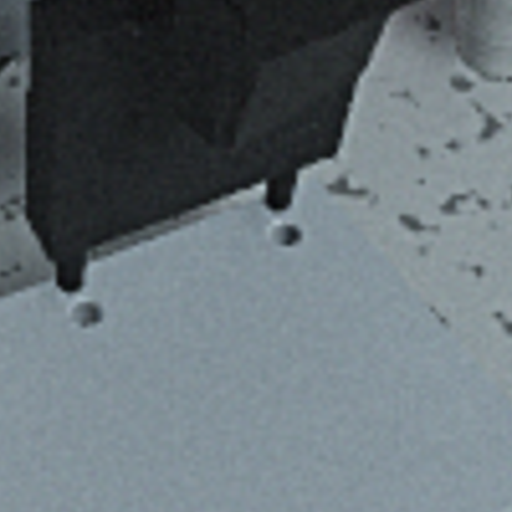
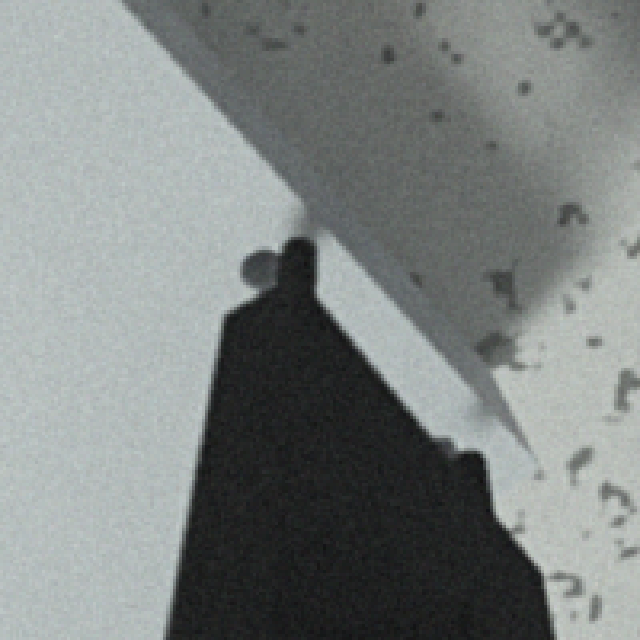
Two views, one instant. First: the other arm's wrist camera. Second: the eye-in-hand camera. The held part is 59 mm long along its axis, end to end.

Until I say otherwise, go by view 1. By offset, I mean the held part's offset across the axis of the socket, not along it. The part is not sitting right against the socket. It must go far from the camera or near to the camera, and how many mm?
Near to the camera, by 3.0 mm.
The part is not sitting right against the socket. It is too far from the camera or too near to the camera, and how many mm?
Too far from the camera, by 3.0 mm.
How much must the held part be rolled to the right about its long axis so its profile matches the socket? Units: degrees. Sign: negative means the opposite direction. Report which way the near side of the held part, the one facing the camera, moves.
+2.5
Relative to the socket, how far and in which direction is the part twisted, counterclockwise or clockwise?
It's twisted 2.5° clockwise.
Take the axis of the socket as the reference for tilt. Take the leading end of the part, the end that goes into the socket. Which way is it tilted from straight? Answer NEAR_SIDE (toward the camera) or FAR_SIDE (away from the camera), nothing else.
FAR_SIDE
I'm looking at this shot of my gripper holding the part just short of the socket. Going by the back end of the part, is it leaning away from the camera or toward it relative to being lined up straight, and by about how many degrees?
Toward the camera, 10.7°
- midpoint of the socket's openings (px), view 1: (187, 271)
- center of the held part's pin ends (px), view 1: (175, 242)
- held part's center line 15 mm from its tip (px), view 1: (184, 182)
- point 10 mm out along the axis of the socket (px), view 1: (192, 222)
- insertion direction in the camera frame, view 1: [-0.05, 0.59, 0.80]
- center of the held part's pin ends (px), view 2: (387, 359)
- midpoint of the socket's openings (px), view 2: (357, 366)
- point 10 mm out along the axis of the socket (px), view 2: (375, 421)
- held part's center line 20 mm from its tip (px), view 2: (394, 492)
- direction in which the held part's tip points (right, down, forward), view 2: [0.00, -0.39, 0.92]
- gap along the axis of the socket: 2.6 mm
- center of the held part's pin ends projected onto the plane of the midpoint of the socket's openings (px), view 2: (382, 346)
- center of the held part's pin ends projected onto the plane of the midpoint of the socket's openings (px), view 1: (174, 254)
